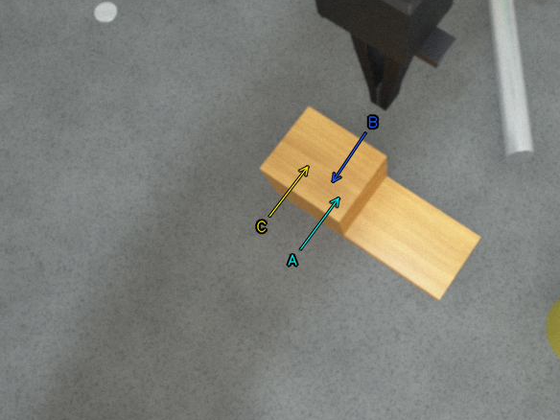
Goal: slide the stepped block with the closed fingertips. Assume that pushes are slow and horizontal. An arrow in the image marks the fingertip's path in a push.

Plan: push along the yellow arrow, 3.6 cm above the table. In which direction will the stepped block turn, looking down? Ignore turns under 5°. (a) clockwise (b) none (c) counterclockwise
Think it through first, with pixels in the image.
The push goes from [269, 216] to [307, 167].
In the image, it goes mostly up.
The center of mass is at [347, 189]. Projected to the push's height, it's at [345, 182].
The push's line passes left of the center of mass.
Pushing up, left of the center of mass, turns it clockwise.
Answer: a
